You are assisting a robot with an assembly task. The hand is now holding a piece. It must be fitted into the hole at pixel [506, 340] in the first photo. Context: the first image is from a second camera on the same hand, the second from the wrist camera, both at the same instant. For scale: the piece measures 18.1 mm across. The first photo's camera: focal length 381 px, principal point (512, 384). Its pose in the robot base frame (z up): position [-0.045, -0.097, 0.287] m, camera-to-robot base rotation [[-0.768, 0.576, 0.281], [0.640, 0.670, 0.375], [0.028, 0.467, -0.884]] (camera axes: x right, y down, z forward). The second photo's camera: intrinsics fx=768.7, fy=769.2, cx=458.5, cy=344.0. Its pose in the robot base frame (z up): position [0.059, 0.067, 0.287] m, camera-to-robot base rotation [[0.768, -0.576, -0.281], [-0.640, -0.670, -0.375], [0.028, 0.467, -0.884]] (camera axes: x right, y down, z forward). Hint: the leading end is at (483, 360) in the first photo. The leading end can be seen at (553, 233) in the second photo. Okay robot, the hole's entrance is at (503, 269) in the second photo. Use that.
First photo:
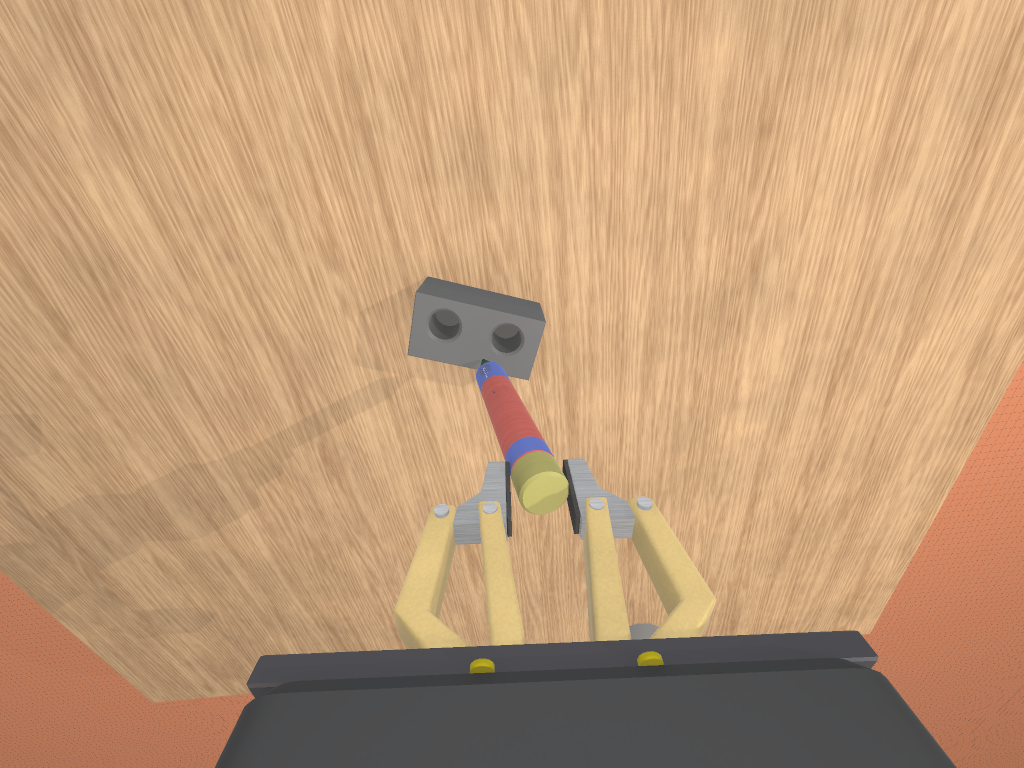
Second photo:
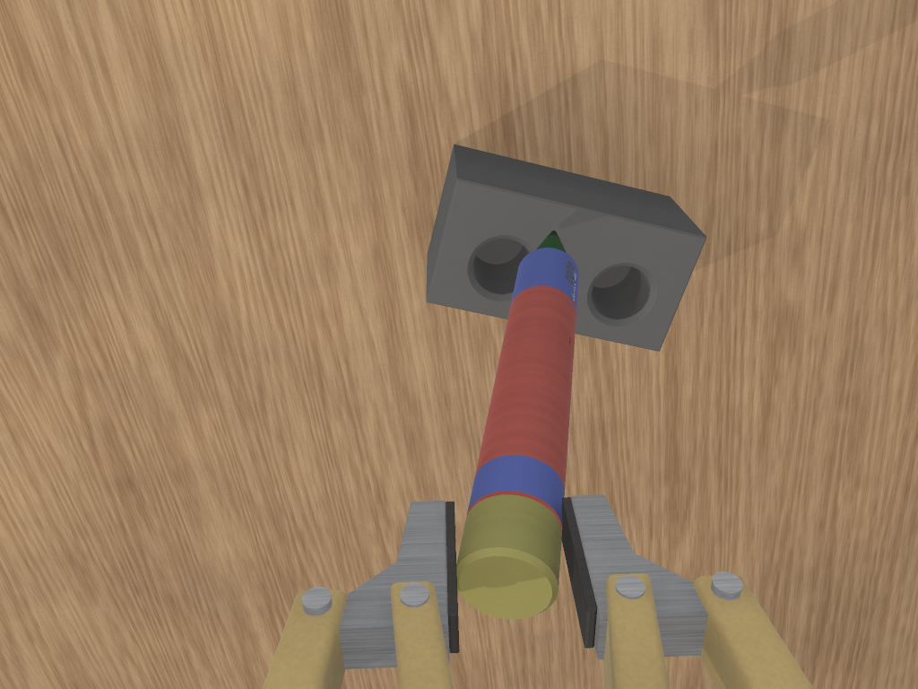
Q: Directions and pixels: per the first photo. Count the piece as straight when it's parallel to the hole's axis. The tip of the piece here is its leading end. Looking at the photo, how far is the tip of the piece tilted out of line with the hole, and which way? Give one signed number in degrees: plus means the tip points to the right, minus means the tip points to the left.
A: -10.5°
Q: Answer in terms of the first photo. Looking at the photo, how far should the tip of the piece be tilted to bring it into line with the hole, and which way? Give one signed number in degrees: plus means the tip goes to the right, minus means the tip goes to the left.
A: 10.5°
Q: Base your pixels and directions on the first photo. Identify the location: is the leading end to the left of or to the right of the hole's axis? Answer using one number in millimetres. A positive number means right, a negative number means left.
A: -15.3
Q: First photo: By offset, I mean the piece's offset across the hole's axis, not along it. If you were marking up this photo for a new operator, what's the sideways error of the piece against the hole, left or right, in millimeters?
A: Left, 15.3 mm
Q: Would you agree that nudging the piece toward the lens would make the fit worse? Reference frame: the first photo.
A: No
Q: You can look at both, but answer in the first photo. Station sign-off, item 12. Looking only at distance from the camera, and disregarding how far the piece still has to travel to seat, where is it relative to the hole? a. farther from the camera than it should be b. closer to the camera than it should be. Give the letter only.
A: a
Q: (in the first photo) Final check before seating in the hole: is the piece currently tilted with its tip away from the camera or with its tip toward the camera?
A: It is tilted with its tip 5.8° away from the camera.
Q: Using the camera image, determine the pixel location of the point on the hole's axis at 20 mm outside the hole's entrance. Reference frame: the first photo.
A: (507, 351)
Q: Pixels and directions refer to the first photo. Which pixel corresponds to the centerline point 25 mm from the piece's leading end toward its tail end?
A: (489, 372)
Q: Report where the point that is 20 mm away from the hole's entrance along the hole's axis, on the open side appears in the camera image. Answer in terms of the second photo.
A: (508, 293)
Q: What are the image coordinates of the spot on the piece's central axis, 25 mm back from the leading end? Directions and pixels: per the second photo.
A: (549, 268)
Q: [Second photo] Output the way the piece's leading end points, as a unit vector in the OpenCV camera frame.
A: [0.16, -0.54, 0.83]
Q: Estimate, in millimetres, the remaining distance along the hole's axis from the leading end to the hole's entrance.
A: 2.5 mm
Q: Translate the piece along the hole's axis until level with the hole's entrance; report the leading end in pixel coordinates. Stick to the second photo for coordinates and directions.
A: (552, 230)
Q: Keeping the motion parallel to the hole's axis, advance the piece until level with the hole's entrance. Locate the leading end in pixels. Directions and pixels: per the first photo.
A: (483, 358)
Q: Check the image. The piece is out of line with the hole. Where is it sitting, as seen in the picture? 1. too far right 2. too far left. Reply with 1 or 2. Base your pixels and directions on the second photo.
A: 1
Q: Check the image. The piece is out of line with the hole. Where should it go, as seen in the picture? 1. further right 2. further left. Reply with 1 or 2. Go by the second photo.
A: 2
